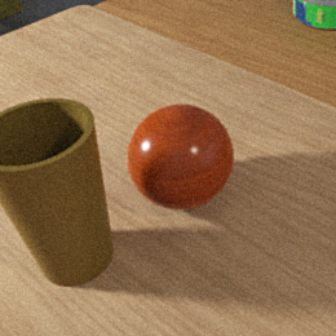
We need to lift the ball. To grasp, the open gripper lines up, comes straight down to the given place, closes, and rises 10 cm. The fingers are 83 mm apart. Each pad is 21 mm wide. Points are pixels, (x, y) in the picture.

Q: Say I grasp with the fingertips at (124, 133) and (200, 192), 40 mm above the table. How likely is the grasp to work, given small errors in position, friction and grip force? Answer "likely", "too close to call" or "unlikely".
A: likely
